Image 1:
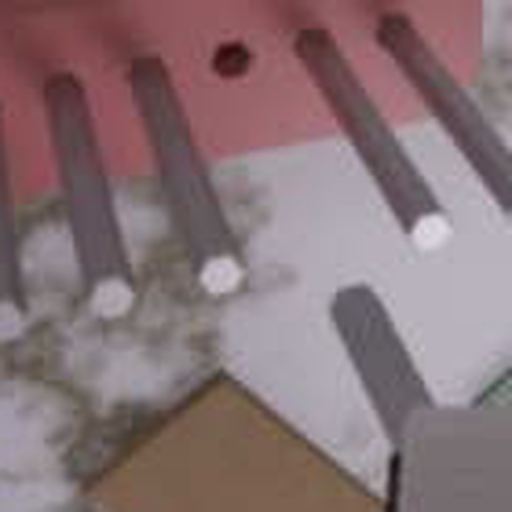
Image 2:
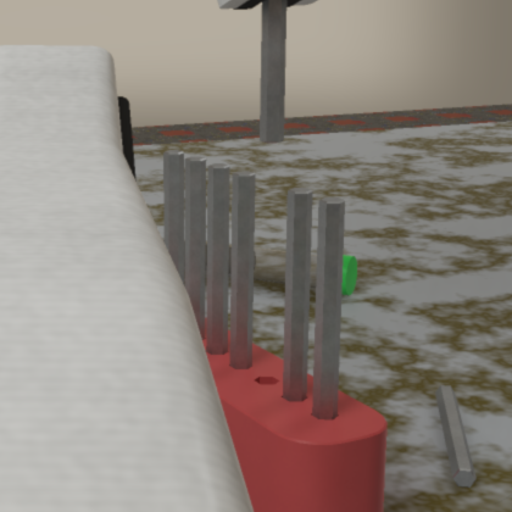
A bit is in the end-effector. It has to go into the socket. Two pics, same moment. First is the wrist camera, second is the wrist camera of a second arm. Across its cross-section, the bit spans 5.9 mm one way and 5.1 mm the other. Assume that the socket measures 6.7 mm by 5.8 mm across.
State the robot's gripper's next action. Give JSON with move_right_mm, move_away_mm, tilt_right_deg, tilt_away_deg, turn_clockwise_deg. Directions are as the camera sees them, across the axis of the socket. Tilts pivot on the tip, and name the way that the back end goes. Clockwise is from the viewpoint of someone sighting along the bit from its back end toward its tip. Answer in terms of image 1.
{"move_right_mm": 0.0, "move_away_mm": 0.0, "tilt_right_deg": 0, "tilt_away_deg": 0, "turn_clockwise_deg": 0}
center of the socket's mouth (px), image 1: (231,60)
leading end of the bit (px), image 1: (352,302)
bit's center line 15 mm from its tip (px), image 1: (395,388)
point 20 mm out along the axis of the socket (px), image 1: (262,122)
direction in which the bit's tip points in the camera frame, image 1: [-0.35, -0.60, 0.72]
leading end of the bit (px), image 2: (271,141)
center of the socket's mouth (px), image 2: (266,380)
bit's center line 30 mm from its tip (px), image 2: (274,17)
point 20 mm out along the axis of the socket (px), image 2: (268,306)
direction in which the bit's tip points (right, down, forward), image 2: [0.02, 0.97, 0.22]
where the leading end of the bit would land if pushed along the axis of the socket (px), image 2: (266,380)
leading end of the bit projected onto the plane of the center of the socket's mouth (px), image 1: (231,60)
